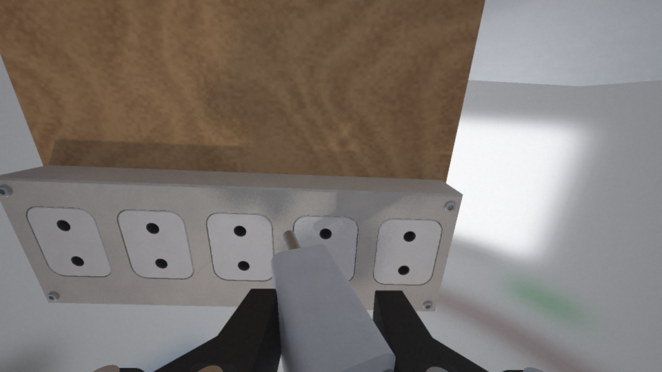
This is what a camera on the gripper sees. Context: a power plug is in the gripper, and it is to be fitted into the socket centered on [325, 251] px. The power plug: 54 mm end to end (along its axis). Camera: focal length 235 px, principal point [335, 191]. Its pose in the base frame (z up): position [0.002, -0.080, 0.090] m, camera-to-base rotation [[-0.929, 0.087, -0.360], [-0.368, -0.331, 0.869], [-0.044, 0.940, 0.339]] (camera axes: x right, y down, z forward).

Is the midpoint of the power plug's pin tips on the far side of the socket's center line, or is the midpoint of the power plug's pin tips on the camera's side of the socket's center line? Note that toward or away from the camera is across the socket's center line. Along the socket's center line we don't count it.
Camera's side

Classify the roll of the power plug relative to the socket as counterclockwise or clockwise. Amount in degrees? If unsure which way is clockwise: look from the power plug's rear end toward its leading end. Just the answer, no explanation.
Counterclockwise, 1 deg

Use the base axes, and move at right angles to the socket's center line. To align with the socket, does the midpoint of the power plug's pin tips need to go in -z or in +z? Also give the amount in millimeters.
+z, 10.7 mm

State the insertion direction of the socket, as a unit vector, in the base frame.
[-0.36, 0.93, 0.00]

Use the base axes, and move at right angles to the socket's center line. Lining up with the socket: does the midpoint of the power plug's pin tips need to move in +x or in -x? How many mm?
-x, 12.4 mm

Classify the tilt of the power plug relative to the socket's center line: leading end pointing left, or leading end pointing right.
Left

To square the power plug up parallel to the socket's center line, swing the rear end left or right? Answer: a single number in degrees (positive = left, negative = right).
+21

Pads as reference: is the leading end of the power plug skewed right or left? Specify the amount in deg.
Left, 21 deg

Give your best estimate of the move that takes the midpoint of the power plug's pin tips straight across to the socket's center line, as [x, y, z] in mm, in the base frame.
[-12.4, -4.7, 10.7]

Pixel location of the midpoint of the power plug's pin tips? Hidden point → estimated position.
[289, 256]

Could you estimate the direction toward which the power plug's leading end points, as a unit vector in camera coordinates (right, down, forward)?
[-0.37, -0.35, 0.86]

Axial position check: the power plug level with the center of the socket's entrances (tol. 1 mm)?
No

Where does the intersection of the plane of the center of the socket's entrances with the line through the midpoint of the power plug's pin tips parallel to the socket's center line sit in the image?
[296, 230]

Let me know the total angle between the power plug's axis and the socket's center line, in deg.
21 deg
